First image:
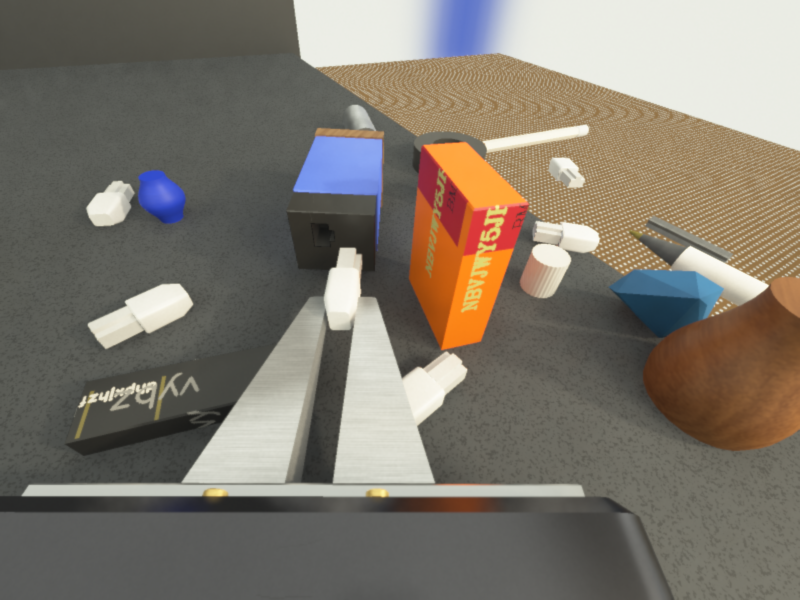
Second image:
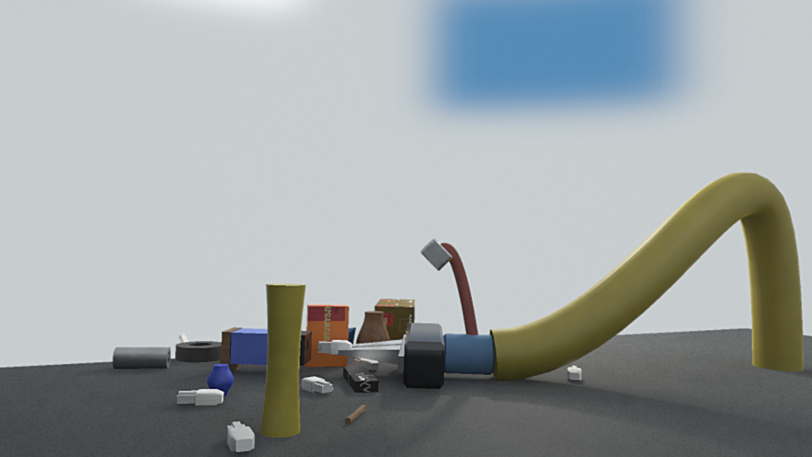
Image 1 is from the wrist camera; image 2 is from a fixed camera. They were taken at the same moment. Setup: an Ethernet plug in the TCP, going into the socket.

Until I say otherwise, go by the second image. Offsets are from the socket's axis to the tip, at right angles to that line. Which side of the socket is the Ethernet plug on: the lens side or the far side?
the far side

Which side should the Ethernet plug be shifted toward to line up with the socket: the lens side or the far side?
the lens side

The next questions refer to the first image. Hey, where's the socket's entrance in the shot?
(321, 235)

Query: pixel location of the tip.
(349, 258)

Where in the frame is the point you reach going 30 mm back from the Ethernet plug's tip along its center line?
(341, 308)

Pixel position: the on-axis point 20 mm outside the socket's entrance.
(313, 264)

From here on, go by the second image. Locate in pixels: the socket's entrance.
(307, 344)

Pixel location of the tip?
(318, 347)

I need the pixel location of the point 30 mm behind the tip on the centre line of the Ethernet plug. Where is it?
(344, 348)

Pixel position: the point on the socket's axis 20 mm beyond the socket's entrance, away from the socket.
(325, 345)

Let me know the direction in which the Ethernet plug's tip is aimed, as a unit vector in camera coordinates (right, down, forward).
[-1.00, -0.03, 0.04]

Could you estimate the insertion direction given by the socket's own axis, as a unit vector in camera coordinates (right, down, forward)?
[-1.00, -0.03, 0.04]

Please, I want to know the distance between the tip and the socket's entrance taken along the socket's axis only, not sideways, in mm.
10 mm

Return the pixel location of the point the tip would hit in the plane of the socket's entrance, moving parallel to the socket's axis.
(309, 346)

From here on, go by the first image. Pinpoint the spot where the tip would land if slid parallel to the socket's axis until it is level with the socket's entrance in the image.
(351, 244)
